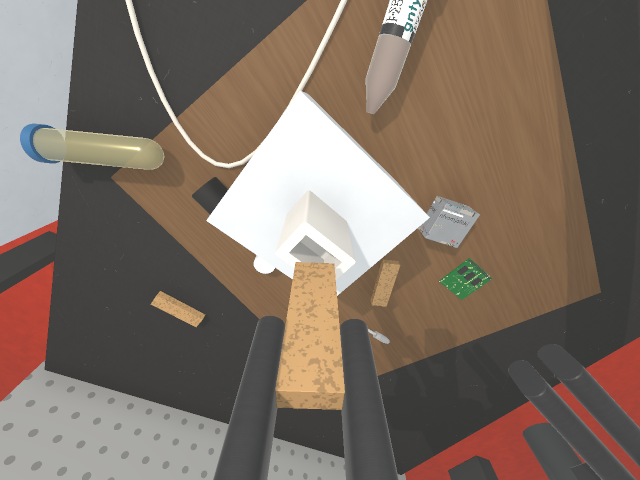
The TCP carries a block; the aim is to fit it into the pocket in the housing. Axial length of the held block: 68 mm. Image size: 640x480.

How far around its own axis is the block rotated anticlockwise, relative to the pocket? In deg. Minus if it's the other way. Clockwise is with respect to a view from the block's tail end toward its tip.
39

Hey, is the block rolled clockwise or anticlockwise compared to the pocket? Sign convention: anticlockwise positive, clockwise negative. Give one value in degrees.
39

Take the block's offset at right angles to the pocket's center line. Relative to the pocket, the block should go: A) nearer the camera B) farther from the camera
A

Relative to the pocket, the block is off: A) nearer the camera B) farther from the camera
B
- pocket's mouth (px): [315, 257]
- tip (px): [314, 269]
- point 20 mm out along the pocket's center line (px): [314, 280]
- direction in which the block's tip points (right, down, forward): [0.01, -0.48, 0.88]
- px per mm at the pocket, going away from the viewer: 1.5
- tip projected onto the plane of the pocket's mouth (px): [314, 262]
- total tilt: 0 degrees
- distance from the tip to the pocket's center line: 3.4 mm
